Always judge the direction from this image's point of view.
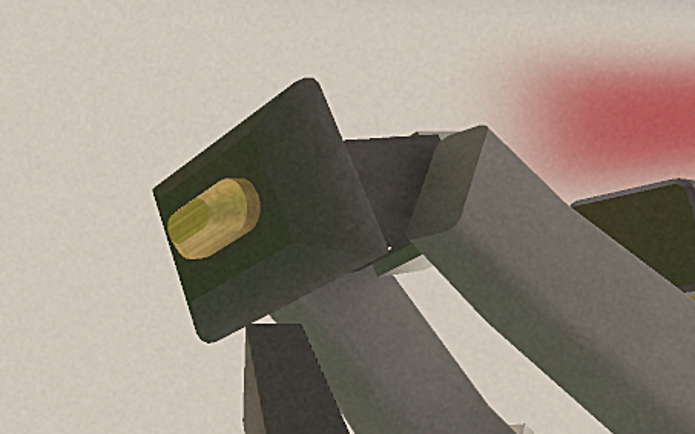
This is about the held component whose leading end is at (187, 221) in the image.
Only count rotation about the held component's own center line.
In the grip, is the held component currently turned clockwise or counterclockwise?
counterclockwise
